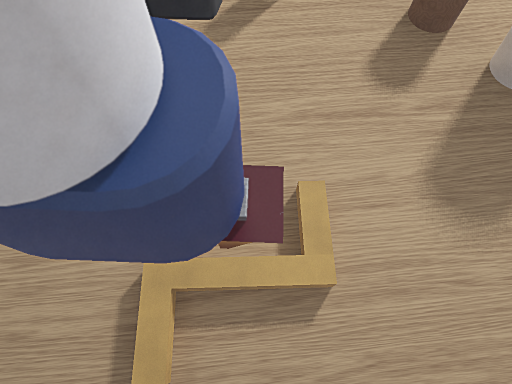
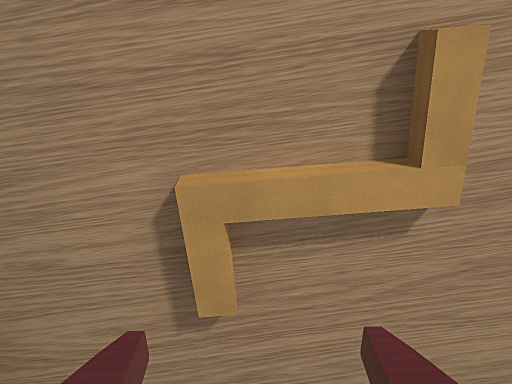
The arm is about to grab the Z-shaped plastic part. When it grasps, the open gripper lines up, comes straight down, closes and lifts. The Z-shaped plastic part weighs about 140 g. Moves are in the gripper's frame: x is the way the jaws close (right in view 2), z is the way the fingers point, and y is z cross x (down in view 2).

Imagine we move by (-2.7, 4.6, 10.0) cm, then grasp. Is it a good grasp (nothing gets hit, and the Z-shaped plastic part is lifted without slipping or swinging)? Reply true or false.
false

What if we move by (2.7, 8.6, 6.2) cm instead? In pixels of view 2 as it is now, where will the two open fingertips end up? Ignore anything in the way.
(245, 366) and (360, 363)

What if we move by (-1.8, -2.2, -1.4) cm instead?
(46, 324) and (317, 319)

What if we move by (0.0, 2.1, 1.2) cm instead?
(164, 360) and (345, 356)

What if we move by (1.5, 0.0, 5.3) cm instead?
(214, 247) and (361, 245)

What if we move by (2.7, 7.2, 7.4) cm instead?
(245, 332) and (357, 330)

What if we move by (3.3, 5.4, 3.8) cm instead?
(256, 361) and (395, 358)

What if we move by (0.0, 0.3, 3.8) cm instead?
(173, 275) and (334, 272)
